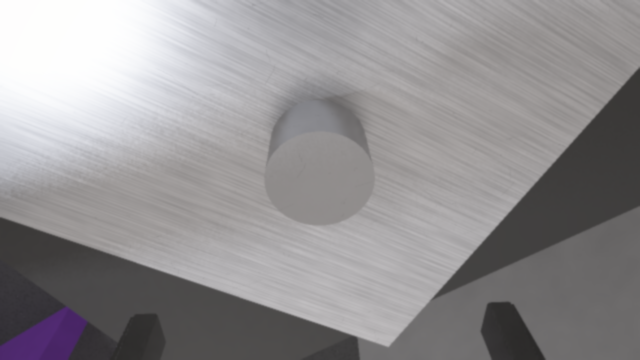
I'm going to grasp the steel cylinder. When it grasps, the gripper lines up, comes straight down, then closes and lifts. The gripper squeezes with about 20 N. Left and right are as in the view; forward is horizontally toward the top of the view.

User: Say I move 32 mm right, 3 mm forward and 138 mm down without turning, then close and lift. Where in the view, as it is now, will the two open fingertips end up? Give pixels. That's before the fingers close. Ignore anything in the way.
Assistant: (292, 115) and (457, 110)

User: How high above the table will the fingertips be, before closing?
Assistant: 20 mm

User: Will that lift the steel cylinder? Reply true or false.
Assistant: false

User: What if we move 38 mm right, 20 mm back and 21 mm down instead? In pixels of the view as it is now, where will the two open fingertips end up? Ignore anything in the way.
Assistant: (301, 316) and (561, 307)

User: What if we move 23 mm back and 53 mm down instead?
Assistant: (209, 259) and (429, 252)

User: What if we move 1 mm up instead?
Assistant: (162, 329) and (483, 318)

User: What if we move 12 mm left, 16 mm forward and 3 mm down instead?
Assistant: (108, 277) and (446, 266)

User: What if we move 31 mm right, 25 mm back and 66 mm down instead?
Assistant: (288, 242) and (493, 235)
